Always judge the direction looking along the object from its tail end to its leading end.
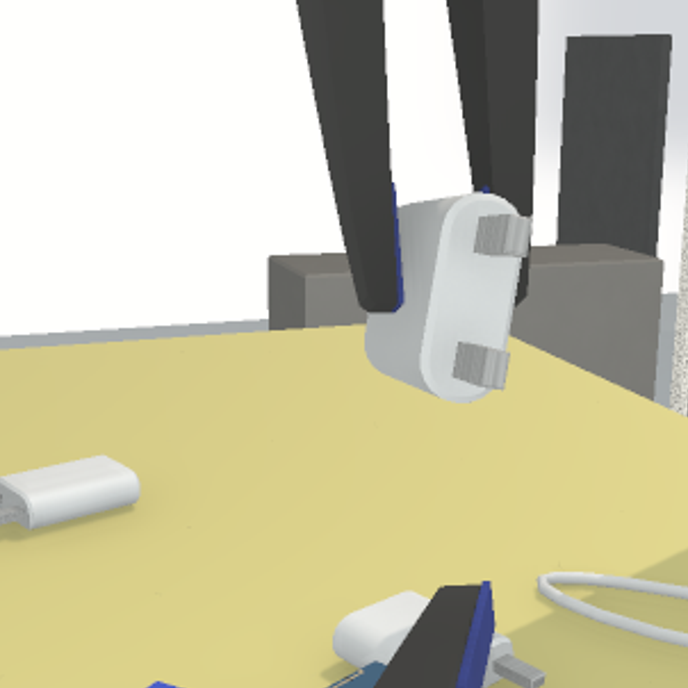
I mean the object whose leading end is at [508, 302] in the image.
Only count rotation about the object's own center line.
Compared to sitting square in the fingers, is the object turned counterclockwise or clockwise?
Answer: counterclockwise
